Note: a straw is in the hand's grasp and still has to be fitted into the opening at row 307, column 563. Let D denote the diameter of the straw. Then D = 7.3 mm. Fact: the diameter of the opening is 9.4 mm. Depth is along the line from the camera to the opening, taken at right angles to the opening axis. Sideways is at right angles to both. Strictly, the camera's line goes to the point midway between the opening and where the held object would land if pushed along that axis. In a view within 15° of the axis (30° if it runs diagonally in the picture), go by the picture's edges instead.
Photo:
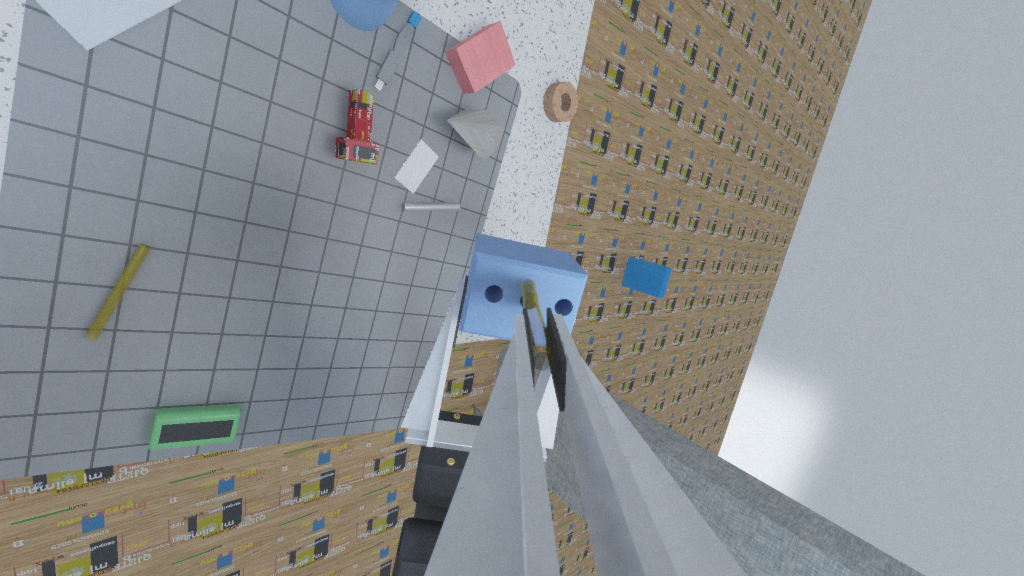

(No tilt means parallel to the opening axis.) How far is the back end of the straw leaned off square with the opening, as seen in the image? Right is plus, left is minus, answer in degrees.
-2°
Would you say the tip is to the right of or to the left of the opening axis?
left
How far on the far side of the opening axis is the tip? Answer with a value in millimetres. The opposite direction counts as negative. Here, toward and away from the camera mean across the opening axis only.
-18.3
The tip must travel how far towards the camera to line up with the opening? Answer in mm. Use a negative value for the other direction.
-18.3
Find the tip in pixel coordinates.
[528, 286]
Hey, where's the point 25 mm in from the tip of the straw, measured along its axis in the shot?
[531, 303]
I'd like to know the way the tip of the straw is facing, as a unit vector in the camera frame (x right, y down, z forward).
[-0.02, -0.31, 0.95]
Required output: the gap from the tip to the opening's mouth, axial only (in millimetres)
0.5
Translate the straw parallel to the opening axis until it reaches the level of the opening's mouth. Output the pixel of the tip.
[528, 285]
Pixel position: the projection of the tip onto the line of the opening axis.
[563, 307]
